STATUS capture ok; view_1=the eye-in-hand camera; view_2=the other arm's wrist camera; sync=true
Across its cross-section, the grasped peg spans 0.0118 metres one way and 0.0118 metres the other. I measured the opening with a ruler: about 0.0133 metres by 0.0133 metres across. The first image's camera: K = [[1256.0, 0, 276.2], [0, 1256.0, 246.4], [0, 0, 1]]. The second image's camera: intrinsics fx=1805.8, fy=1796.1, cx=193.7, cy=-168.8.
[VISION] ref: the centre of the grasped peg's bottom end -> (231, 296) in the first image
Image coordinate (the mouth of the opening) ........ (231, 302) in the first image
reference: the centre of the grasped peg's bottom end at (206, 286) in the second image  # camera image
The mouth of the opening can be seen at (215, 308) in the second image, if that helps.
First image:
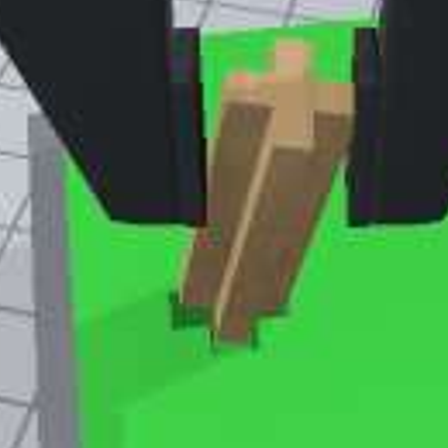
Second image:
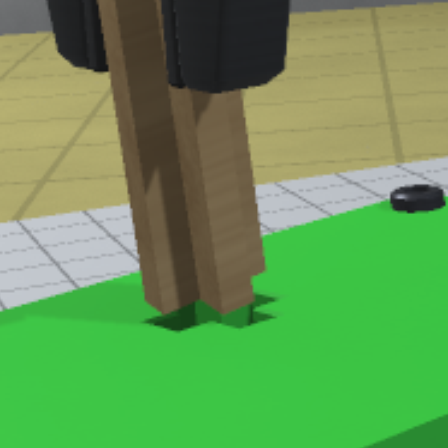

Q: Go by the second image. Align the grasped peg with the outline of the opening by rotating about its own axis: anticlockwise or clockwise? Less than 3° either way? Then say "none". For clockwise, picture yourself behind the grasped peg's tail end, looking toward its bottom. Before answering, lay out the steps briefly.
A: Across its bottom, its midline runs from (154, 308) to (256, 264)
Matched to the opening, that would run from (159, 311) to (251, 261)
So it's rolled about 9° clockwise
=> Anticlockwise
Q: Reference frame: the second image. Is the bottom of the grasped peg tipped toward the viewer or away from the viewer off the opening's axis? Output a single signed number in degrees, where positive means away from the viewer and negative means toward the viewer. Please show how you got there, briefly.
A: If it were straight, the grasped peg would be seen about 75° from end-on
It's seen about 62° from end-on
Its tail end leans 75 - 62 = 13° toward the viewer, so its bottom points away from the viewer
=> 13
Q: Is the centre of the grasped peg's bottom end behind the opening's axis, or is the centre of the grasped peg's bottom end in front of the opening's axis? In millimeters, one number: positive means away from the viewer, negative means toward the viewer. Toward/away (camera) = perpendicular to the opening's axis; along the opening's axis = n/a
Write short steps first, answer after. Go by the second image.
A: The second image: bottom at (206, 286), opening at (215, 308)
The first image: bottom at (231, 296), opening at (231, 302)
Let g be the gap along the axis, d the offset away from the second image's camera, and s the offset to the right in the second image
s ≈ -0.7 mm
In the second image it looks 2.2 mm out along the axis: 0.96 g + 0.27 d = 2.2
In the first image it looks 0.1 mm across the axis (right is positive): -0.84 d + 0.54 s = 0.1
Solving: g = 2.5 mm, d = -0.6 mm
=> -0.6
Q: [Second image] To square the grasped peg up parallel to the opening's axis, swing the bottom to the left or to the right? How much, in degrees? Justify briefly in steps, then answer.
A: Bottom at (206, 286)
10 mm back along its center line: (192, 192)
If it were straight, that would be at (197, 184)
The difference has a component of 5.7 px to the left
At about 10.39 px/mm, that's 5.7 / 10.39 = 0.5 mm
Its tail end leans asin(0.5 / 10) = 3° that way, so its bottom points to the right
=> Left, 3°
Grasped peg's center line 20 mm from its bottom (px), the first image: (259, 204)
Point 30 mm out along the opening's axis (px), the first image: (222, 117)
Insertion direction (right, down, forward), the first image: [0.00, 0.63, 0.78]
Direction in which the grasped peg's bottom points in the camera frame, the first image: [-0.17, 0.49, 0.85]
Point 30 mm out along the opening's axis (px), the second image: (189, 4)
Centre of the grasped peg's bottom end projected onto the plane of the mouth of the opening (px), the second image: (208, 311)
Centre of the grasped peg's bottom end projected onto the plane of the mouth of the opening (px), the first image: (232, 308)
